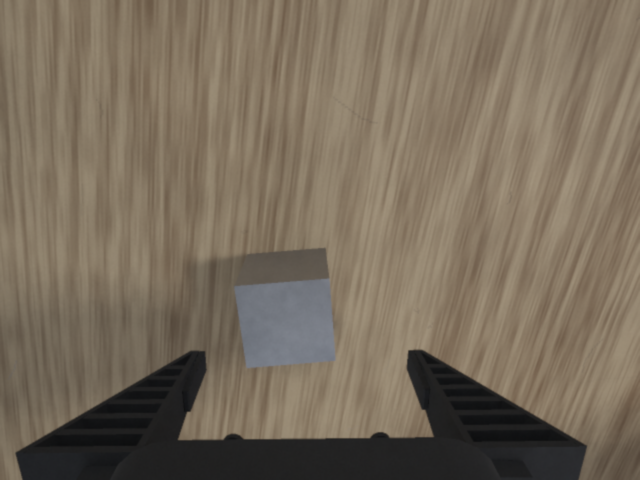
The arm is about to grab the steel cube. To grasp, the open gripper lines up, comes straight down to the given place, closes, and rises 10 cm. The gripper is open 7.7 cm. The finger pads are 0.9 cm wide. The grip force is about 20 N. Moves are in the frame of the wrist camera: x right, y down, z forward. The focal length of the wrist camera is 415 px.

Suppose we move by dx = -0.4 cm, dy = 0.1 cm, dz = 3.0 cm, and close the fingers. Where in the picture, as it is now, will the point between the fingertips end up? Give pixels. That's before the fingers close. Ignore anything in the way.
(299, 344)

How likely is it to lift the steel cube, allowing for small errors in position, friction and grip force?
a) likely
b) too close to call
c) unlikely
c

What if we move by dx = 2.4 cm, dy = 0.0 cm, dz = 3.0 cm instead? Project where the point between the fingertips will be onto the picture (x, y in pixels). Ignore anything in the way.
(360, 340)

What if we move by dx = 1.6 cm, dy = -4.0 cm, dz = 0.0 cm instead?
(349, 256)

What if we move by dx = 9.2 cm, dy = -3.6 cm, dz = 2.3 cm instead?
(518, 263)

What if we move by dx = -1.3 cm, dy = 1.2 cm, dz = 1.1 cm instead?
(275, 381)

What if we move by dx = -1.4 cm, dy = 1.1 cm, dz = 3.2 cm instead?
(278, 362)

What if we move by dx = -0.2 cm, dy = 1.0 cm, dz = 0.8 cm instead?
(302, 379)

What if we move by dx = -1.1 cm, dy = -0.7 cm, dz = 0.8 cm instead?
(281, 336)
